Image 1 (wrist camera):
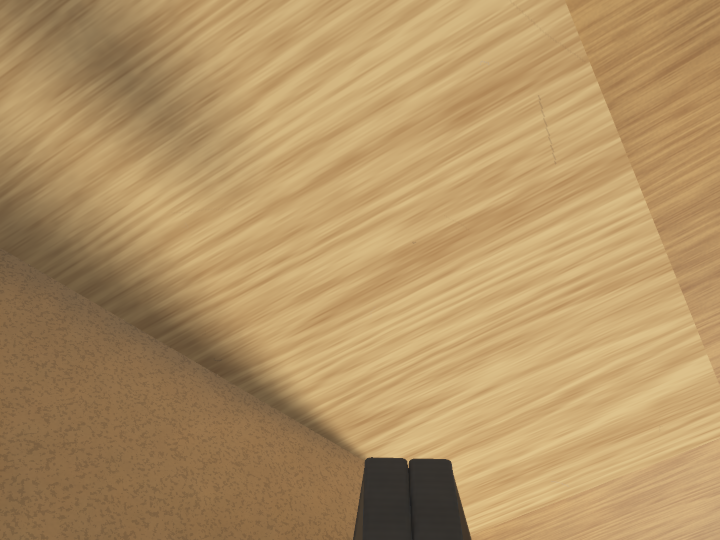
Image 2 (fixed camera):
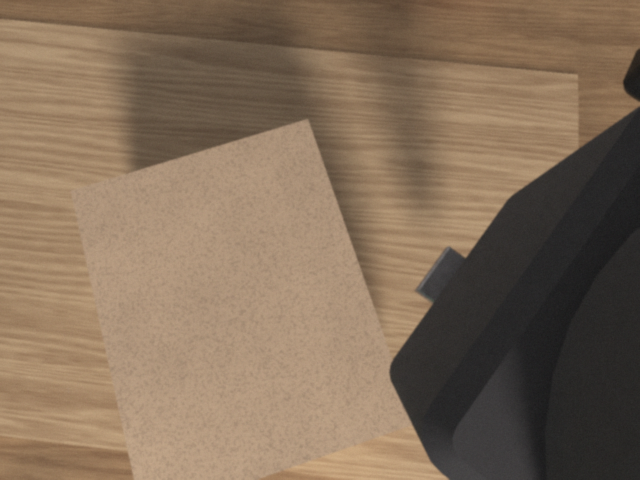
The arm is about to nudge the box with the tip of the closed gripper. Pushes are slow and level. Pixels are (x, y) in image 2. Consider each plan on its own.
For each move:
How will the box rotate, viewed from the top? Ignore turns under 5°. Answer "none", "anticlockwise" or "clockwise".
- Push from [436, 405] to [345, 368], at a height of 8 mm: clockwise
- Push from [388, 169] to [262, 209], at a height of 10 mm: anticlockwise
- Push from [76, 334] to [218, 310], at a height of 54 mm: none
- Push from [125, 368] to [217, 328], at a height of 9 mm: none
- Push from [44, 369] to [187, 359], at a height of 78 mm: anticlockwise
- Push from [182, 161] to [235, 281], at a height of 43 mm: none
